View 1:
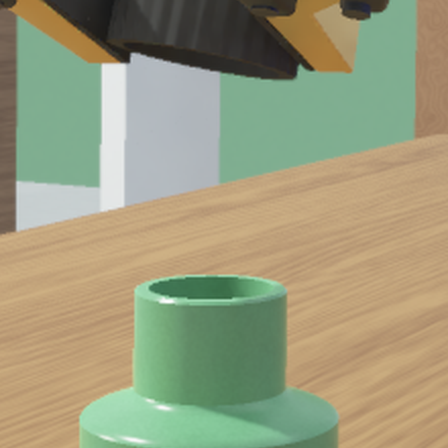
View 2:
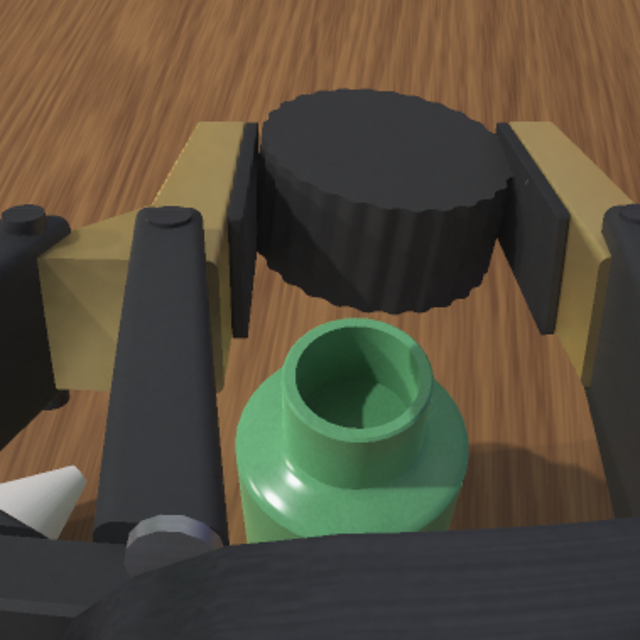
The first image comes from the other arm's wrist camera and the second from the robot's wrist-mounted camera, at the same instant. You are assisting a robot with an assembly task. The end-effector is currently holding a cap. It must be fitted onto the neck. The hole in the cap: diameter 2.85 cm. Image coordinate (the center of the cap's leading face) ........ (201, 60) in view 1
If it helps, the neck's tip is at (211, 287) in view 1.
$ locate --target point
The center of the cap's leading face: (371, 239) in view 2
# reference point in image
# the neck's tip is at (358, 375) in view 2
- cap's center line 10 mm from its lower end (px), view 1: (212, 5)
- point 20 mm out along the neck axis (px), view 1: (212, 178)
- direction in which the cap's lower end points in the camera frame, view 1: [-0.19, 0.98, -0.11]
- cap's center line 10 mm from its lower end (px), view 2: (382, 178)
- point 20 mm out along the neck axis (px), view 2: (363, 306)
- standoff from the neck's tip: 42 mm
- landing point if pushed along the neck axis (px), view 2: (358, 399)
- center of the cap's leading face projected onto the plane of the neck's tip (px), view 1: (199, 292)

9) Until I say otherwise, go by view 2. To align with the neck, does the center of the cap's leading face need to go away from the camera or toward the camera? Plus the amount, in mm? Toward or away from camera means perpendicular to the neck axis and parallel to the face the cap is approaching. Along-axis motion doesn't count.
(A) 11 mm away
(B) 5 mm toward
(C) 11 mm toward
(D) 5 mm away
D

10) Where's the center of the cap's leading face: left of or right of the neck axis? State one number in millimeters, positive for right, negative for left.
0

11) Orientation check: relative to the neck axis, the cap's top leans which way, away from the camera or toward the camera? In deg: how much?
away, 13°

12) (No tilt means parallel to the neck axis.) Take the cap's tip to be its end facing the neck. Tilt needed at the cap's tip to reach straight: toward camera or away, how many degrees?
Away, 13°

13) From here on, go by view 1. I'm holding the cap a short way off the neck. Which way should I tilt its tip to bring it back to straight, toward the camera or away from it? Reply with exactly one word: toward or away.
away

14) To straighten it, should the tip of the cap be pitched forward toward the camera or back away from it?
The tip should be pitched back away from the camera.
